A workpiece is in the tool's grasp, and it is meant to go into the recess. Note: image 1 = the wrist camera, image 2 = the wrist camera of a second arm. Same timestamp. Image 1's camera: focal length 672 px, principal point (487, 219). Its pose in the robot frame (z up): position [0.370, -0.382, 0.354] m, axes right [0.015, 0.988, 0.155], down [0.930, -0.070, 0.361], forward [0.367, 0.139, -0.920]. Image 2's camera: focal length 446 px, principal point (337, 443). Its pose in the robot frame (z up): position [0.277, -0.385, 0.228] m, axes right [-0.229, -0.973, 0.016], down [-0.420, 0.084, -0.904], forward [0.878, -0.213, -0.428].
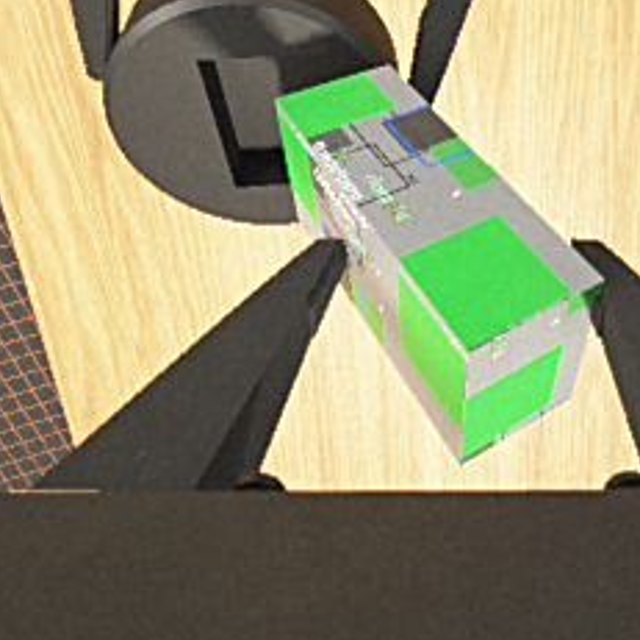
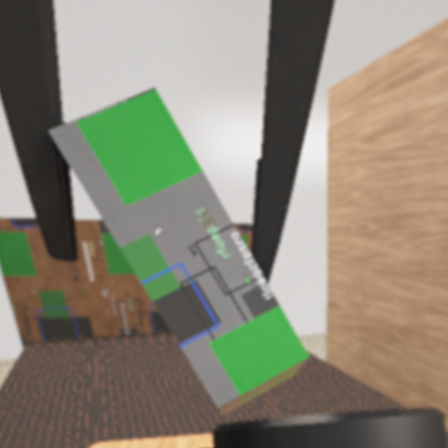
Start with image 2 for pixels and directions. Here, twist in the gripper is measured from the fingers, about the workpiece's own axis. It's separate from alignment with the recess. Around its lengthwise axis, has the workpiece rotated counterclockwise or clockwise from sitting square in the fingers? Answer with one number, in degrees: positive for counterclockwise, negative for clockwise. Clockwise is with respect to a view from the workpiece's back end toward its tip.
-2.4
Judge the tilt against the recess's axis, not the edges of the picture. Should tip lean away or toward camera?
toward
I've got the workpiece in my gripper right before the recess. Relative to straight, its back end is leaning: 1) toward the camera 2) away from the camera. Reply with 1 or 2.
1
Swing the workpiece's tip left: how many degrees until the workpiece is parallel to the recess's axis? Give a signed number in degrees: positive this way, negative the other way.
25.8
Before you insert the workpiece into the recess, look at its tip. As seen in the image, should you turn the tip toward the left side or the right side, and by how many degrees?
The left side, 25.8 degrees
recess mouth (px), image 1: (276, 126)
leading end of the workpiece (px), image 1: (342, 148)
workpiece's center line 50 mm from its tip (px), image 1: (444, 275)
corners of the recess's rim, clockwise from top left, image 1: (196, 60), (323, 54), (343, 180), (235, 188)
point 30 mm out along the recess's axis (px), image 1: (267, 204)
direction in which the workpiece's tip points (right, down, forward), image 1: [-0.56, -0.61, 0.56]
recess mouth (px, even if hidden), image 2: (316, 417)
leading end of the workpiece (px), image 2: (261, 389)
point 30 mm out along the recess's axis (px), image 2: (309, 327)
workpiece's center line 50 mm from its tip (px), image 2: (178, 248)
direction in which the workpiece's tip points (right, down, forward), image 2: [0.50, 0.86, 0.12]
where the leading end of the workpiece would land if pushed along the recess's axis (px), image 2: (264, 421)
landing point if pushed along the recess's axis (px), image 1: (342, 123)
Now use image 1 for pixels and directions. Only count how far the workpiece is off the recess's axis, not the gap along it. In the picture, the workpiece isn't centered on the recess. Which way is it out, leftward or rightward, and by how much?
Rightward, 16.9 mm
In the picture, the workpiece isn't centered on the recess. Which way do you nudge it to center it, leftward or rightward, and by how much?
Leftward, 16.9 mm
